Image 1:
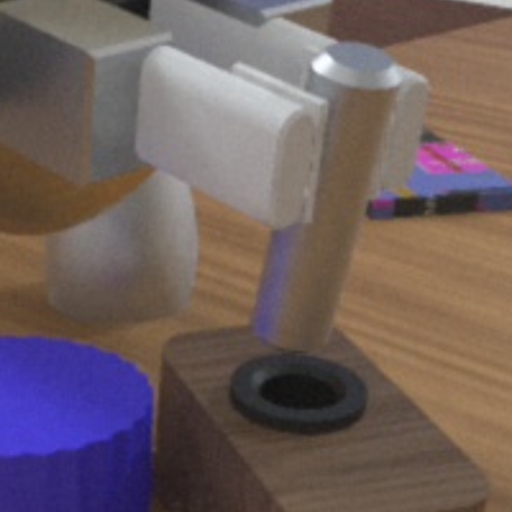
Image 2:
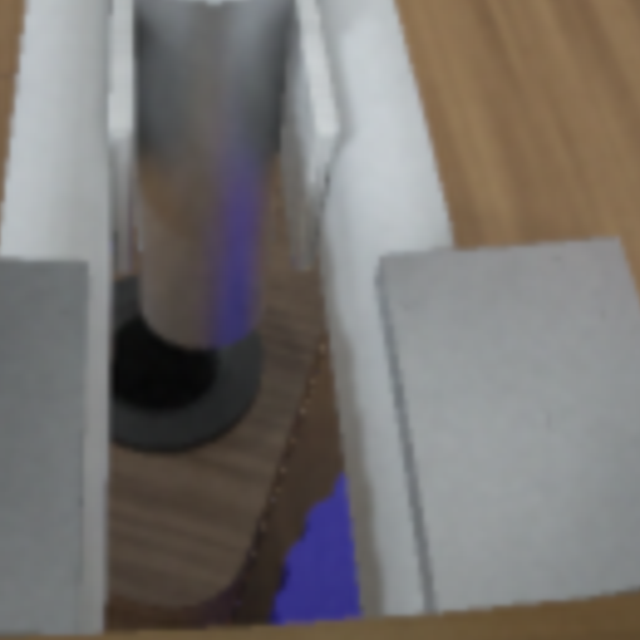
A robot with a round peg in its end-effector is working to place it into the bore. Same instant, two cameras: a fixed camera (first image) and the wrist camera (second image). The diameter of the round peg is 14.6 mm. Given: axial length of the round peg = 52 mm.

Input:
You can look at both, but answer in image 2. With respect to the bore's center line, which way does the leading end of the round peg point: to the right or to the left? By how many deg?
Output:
0°
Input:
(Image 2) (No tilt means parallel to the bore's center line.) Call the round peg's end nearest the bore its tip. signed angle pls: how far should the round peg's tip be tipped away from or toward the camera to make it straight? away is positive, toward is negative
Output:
+8°
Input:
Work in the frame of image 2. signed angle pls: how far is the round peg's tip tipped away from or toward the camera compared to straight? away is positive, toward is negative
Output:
-8°
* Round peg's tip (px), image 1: (287, 336)
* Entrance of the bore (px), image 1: (298, 385)
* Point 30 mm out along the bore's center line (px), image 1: (320, 233)
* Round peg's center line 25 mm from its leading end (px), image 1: (320, 210)
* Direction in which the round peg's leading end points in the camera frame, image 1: [-0.12, 0.72, 0.69]
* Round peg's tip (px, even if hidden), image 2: (203, 308)
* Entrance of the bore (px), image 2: (161, 355)
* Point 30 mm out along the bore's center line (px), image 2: (160, 221)
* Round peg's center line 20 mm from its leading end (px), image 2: (206, 191)
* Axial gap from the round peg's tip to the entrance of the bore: 12 mm
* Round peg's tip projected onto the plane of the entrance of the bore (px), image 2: (200, 354)
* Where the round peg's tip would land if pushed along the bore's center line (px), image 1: (280, 393)
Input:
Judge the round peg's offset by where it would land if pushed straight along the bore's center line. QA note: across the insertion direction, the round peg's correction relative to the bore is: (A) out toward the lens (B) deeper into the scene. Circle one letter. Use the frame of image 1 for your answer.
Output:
B
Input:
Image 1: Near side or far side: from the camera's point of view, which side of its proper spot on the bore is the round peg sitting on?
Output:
Near side
